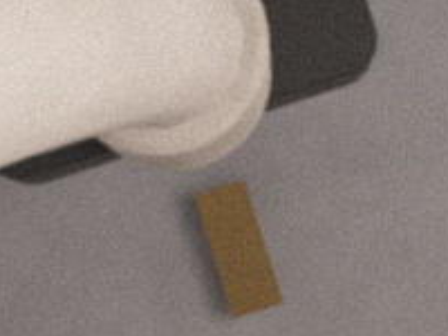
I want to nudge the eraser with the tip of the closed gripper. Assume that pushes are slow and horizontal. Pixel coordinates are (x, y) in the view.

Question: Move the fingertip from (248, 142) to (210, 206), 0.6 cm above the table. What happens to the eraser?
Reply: It slides, and turns counterclockwise by about 15° (seen from above).
